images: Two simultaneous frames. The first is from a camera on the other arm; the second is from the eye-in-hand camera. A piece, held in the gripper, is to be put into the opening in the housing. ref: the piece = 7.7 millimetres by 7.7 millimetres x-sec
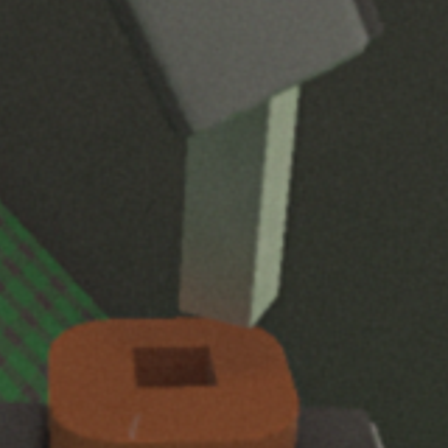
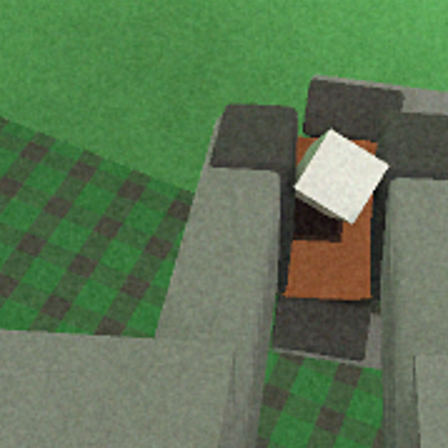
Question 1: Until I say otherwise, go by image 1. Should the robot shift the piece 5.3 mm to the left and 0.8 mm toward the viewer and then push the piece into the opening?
No. Swing the piece's back end 2° away from the viewer, pivoting on its tip. Twist it 29° anticlockwise, as seen from its back end. Then make that move, and slide it straight in.
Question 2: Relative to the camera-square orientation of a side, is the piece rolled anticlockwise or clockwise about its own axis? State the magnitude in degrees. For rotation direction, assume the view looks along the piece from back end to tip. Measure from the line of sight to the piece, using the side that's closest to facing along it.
20° clockwise
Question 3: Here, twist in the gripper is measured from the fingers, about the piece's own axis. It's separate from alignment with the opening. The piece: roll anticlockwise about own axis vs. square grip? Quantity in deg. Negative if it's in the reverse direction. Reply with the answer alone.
-29
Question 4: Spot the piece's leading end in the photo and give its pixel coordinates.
(228, 302)
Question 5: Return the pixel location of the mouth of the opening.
(173, 366)
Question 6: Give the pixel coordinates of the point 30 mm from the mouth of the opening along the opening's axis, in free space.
(184, 84)
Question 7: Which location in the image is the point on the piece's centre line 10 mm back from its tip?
(235, 212)
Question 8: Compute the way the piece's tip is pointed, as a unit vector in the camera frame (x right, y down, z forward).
[-0.02, 0.80, 0.60]
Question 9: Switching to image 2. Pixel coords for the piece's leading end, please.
(318, 180)
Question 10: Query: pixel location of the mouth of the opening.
(316, 214)
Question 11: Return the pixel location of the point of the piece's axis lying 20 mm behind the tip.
(327, 178)
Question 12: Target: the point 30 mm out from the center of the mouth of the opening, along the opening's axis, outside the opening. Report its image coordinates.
(320, 220)
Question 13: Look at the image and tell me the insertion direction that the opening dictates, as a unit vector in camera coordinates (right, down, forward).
[0.00, -0.01, 1.00]
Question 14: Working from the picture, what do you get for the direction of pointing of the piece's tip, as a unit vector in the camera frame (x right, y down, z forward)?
[-0.04, -0.01, 1.00]
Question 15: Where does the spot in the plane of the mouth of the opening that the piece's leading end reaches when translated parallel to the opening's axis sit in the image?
(317, 180)
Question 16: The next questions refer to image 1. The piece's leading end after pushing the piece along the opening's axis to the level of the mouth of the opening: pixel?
(224, 365)
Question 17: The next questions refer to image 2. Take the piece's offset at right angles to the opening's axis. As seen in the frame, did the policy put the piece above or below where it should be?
Above
